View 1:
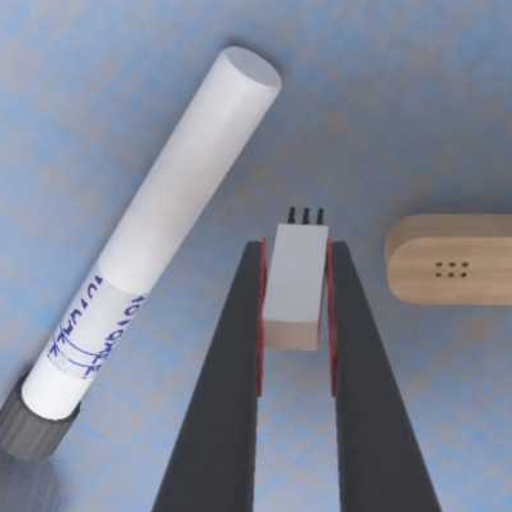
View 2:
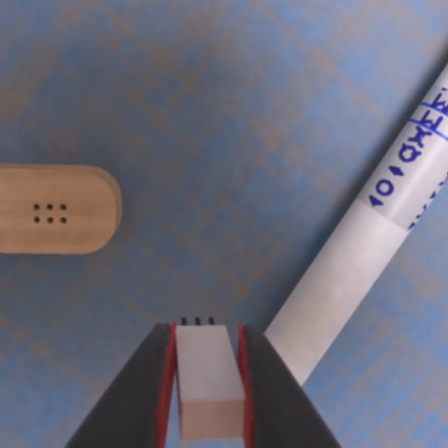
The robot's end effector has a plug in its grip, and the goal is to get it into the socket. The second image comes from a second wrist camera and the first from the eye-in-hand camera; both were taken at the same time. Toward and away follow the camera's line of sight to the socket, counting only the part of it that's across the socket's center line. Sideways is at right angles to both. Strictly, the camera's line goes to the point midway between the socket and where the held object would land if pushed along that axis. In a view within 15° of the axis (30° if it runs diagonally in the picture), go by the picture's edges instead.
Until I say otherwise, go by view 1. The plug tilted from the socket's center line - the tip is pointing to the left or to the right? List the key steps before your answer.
Tip at (306,215)
30 mm back along its center line: (291,321)
If it were straight, that would be at (308,321)
The difference has a component of 16.6 px to the left
At about 6.41 px/mm, that's 16.6 / 6.41 = 2.6 mm
Its rear end leans asin(2.6 / 30) = 5° that way, so its tip points to the right
=> right
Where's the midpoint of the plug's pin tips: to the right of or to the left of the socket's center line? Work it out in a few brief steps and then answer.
Tip at (306,215), socket at (451,270)
Gap along the axis ≈ 9.1 mm
Pushed straight in, it lands at (306,189)
Its miss has a component of 134.0 px to the left
Scale that way ≈ 5.2 px/mm
Offset = 134.0 / 5.2 = 25.8 mm
=> left
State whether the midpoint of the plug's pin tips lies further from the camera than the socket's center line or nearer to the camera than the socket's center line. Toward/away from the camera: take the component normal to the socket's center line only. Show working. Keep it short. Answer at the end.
View 1: tip at (306,215), socket at (451,270)
View 2: tip at (197,326), socket at (49,213)
Let g be the gap along the axis, d the offset away from view 1's camera, and s the offset to the right in view 1
s ≈ -25.8 mm
In view 1 it looks -14.9 mm out along the axis: 0.6 g + 0.79 d + 0.09 s = -14.9
In view 2 it looks -8.0 mm out along the axis: 0.32 g - 0.46 d + 0.83 s = -8.0
Solving: g = 9.1 mm, d = -22.8 mm
=> nearer
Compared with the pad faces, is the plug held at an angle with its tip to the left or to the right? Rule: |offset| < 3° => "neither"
right
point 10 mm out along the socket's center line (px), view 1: (458,301)
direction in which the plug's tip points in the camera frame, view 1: [0.09, -0.58, 0.81]
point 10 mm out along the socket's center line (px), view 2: (34,225)
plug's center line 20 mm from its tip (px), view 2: (205,374)
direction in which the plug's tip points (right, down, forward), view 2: [-0.11, -0.18, 0.98]
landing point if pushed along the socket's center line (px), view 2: (198,308)
